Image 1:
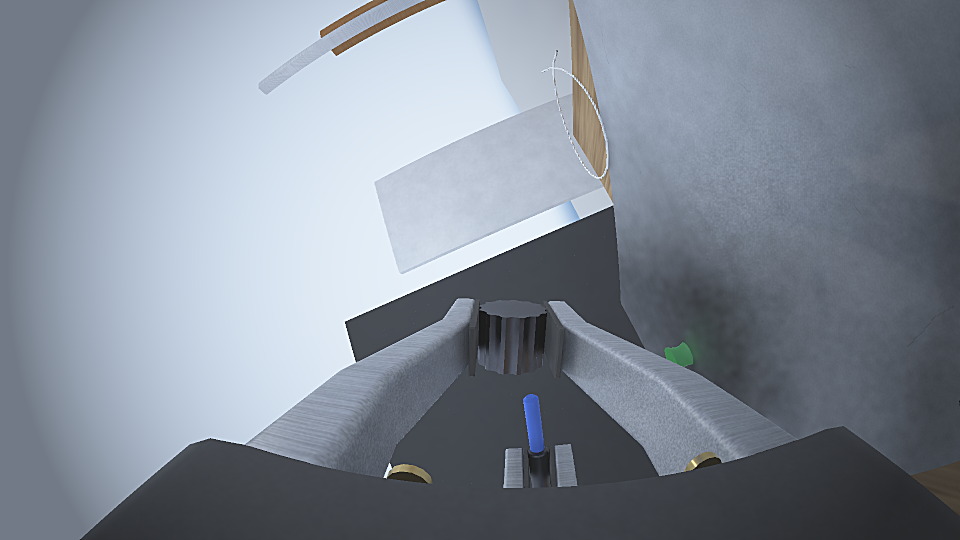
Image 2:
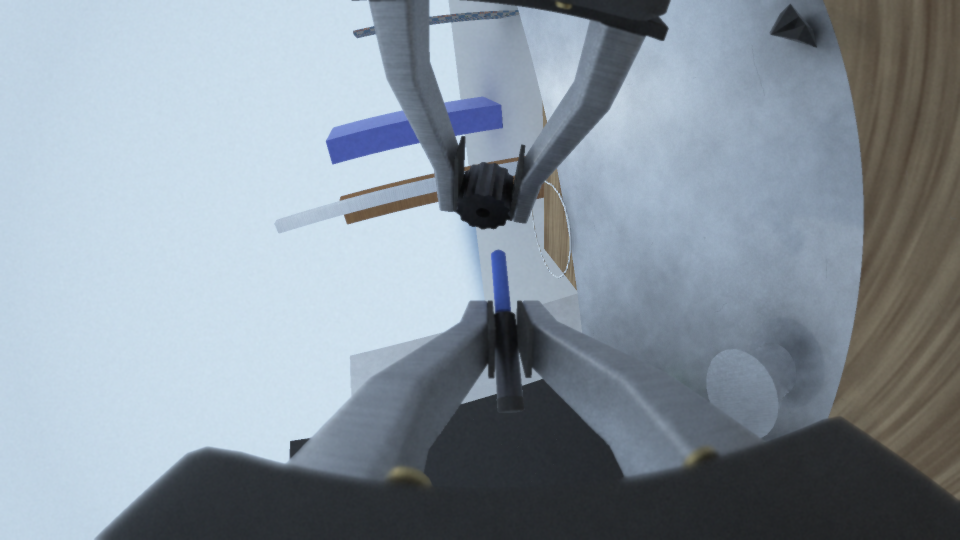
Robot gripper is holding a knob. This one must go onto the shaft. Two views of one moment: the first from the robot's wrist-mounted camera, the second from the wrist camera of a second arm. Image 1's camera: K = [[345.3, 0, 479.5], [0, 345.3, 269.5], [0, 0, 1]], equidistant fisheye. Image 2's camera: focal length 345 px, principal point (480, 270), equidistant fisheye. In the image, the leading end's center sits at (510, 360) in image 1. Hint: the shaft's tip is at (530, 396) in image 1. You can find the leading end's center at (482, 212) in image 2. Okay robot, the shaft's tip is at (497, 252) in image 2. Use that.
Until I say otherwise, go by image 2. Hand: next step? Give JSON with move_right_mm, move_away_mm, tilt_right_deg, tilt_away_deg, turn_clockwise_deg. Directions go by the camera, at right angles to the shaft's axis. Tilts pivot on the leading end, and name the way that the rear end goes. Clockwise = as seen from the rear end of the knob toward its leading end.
{"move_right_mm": 5.8, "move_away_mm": 4.4, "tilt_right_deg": -11, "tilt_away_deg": -2, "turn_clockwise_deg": 0}
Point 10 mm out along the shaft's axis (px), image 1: (527, 377)
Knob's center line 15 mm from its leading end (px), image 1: (512, 327)
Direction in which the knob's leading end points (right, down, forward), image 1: [-0.03, 0.99, 0.15]
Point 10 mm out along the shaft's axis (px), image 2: (496, 235)
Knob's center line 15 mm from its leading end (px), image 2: (486, 191)
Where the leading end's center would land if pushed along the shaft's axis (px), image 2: (485, 247)
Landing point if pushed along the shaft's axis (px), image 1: (517, 402)

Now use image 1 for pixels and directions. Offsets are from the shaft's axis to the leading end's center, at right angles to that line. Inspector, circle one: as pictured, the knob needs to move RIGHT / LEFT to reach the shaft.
Right

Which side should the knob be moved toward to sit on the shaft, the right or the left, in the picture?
right
